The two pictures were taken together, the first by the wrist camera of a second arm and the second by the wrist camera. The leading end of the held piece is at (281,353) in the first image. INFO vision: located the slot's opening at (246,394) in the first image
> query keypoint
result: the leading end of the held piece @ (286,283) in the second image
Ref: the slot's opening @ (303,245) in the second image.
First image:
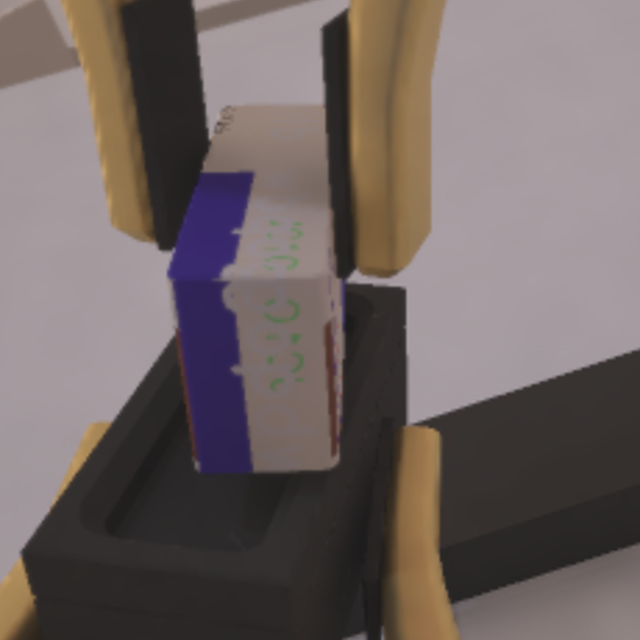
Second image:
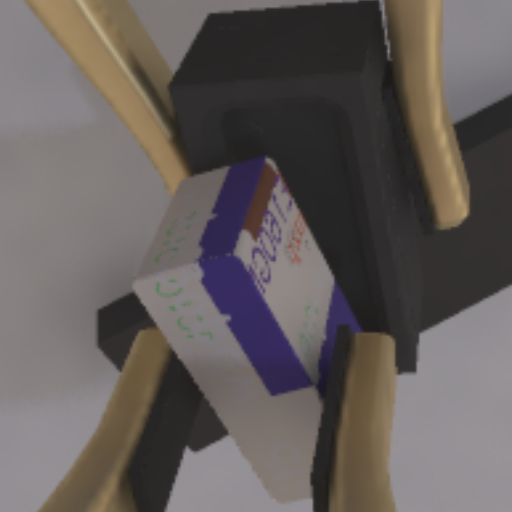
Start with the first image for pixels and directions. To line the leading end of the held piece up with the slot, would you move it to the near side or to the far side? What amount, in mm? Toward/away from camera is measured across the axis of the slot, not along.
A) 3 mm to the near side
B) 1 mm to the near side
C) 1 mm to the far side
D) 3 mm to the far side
A
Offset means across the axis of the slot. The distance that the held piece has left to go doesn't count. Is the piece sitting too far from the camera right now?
Yes
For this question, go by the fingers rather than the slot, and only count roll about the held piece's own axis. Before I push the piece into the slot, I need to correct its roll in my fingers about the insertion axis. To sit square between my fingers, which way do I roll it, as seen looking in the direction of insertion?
Clockwise
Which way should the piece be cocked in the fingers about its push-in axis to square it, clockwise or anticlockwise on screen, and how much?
clockwise, 19.5°
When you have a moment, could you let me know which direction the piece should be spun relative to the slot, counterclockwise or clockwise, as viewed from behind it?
Clockwise
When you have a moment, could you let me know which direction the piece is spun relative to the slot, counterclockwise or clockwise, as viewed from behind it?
Counterclockwise
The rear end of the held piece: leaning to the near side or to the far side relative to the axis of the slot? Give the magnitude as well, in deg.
0.0 degrees
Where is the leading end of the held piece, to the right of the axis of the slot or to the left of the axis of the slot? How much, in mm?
Right, 4 mm
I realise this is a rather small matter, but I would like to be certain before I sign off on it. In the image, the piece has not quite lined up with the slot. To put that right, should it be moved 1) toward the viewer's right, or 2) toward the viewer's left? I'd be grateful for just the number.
2
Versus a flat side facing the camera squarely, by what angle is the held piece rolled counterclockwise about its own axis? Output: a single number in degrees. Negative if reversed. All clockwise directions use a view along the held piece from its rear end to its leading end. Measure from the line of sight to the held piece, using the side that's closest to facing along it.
-6.8
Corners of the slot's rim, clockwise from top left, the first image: (241,290), (361,301), (254,539), (92,519)
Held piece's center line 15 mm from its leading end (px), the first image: (270,231)
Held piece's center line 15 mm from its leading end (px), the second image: (267,357)
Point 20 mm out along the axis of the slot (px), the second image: (279,342)
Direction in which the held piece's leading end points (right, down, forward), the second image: [0.00, -0.56, 0.83]
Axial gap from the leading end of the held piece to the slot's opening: 3 mm
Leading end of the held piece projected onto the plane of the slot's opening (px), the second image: (289,271)
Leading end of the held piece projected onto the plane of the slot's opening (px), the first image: (283,374)
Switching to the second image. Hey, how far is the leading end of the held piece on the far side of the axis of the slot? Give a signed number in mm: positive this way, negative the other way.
5
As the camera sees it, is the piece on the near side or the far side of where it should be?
the far side
